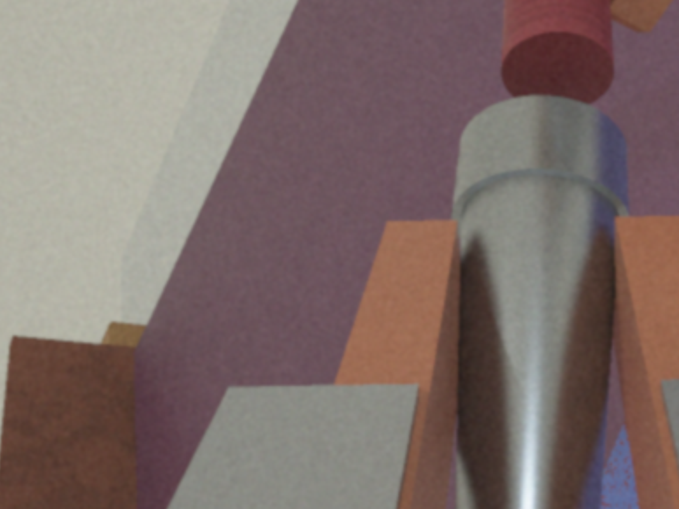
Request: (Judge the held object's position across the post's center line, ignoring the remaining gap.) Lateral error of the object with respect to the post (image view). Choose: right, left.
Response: Left

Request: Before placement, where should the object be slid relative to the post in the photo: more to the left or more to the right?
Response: It should be slid more to the right.

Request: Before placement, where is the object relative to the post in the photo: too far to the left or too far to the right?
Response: It's too far to the left.

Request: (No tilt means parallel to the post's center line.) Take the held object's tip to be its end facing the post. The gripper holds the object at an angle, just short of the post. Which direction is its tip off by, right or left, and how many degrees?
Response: Right, 2 degrees

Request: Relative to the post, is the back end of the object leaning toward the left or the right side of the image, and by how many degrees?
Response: Toward the left side, 2 degrees

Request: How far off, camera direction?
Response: 6 mm too far from the camera.

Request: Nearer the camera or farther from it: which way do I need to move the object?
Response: Nearer the camera.
